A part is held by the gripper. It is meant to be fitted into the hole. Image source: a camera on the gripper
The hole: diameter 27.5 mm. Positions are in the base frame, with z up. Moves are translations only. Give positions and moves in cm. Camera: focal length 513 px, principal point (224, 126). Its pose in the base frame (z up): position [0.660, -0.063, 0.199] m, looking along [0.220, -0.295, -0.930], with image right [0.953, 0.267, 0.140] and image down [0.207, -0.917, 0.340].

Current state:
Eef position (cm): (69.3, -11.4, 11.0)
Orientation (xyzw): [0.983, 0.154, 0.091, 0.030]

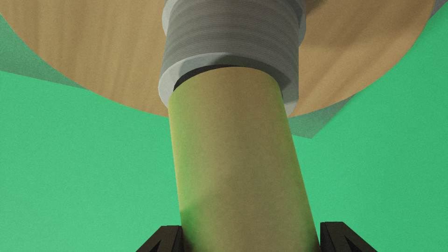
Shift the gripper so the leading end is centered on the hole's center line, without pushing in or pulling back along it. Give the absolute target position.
(69.5, -11.8, 10.7)

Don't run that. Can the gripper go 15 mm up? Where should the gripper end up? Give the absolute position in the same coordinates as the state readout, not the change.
(69.3, -11.4, 12.5)
